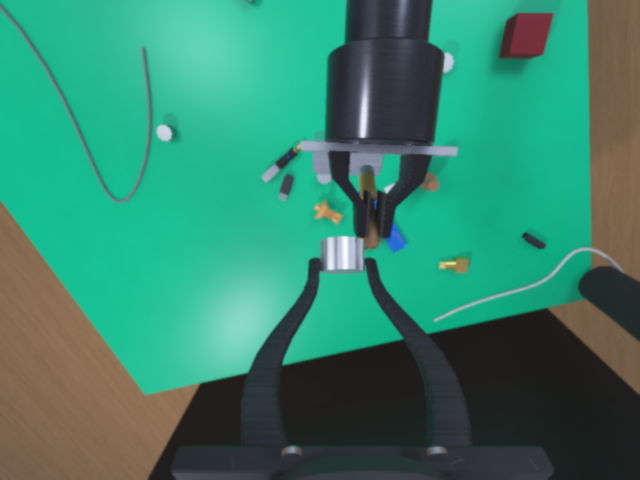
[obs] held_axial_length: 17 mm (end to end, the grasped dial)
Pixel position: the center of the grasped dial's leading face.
(342,241)
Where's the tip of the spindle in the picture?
(373,247)
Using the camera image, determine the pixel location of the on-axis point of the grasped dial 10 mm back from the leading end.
(342,259)
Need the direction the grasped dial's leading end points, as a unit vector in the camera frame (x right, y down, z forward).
[0.00, -0.98, 0.21]
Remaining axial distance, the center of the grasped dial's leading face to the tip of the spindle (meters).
0.0167 m
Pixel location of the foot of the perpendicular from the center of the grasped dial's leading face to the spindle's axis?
(375,269)
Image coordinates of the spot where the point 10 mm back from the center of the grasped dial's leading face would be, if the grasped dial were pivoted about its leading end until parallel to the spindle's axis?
(342,257)
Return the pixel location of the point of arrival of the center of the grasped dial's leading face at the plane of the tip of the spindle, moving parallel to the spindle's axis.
(341,217)
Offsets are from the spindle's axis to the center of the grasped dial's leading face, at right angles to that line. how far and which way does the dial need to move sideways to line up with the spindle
18.8 mm right
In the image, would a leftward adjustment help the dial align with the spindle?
No
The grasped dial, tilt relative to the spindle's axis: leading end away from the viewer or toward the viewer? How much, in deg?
19° toward
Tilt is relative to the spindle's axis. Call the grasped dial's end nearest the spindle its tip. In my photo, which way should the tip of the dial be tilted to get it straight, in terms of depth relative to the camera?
Away from the camera
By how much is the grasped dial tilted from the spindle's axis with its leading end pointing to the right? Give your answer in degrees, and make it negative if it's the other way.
+3
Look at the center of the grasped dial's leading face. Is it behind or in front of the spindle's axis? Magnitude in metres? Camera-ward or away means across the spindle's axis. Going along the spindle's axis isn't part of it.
0.0383 m in front
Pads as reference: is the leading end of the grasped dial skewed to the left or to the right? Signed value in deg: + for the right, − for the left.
0
